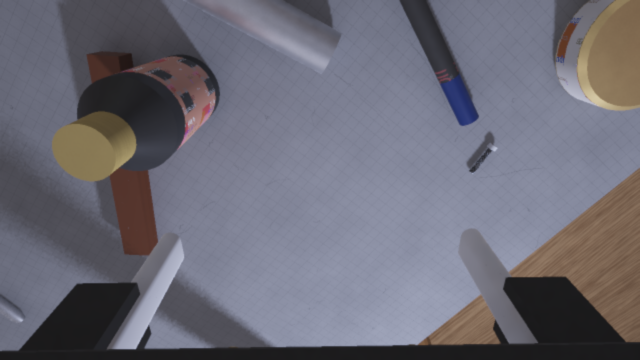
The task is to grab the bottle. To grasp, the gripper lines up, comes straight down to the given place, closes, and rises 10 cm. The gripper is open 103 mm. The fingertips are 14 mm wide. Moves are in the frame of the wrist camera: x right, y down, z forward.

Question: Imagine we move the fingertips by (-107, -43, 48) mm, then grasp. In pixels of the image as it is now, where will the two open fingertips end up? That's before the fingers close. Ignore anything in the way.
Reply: (7, 144) and (211, 141)

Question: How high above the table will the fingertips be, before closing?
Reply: 124 mm

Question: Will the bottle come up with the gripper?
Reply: Yes.

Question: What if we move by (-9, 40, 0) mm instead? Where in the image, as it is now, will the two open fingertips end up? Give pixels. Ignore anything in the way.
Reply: (158, 352) and (433, 348)

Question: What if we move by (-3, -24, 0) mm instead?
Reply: (176, 182) and (450, 178)
